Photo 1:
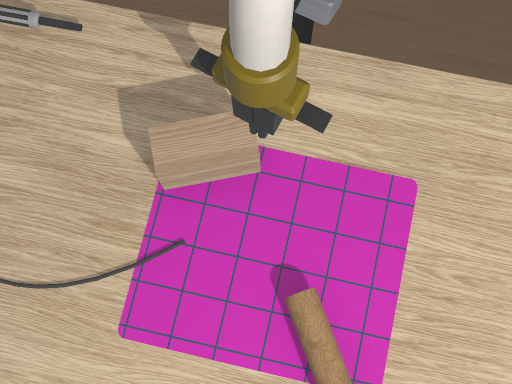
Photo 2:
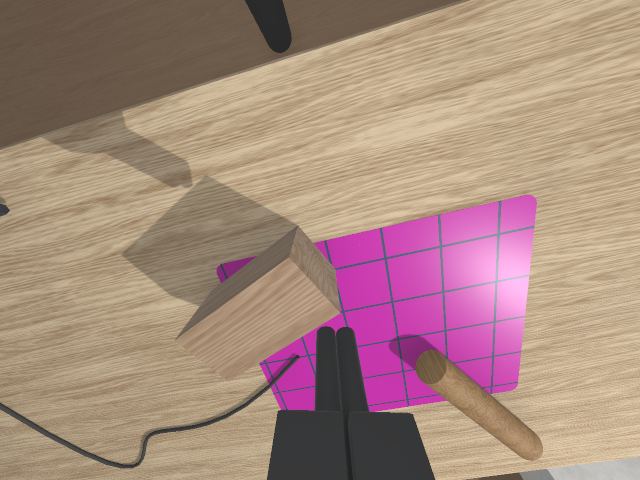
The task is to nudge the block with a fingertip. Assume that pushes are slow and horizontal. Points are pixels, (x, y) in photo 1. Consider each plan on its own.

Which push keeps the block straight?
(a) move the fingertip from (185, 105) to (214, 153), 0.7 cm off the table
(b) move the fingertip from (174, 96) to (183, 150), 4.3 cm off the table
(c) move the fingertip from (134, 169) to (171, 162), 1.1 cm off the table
(c)

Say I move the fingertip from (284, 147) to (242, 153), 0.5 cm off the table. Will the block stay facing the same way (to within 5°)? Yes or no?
Yes

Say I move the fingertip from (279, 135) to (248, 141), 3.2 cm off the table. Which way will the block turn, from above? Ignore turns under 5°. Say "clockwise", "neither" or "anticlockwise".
neither

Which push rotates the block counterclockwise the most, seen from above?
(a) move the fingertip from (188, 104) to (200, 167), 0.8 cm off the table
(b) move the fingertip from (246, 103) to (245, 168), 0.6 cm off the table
(a)
